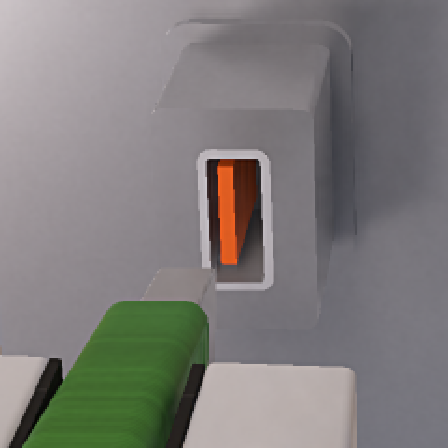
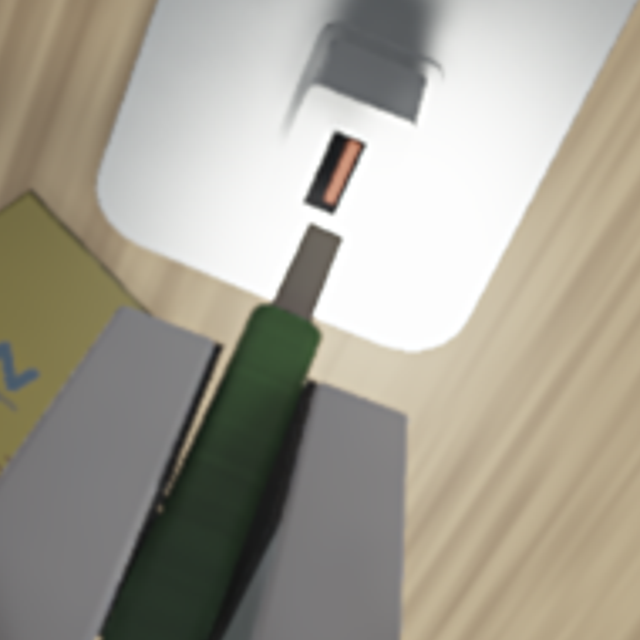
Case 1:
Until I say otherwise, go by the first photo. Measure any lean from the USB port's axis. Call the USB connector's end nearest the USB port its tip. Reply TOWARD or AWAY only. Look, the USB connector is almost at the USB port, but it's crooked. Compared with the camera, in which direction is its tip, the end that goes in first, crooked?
AWAY
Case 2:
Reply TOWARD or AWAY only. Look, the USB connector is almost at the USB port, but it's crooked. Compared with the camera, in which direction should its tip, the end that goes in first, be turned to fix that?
TOWARD
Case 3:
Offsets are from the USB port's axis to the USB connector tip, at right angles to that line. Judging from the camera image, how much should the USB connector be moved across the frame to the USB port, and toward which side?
0.8 mm toward the right
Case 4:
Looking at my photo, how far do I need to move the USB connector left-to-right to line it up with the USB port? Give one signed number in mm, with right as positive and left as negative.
+0.8 mm
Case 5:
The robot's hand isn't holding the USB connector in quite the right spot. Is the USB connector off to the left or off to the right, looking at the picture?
It's off to the left.
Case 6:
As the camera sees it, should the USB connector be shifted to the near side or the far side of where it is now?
the near side
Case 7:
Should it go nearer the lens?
Yes
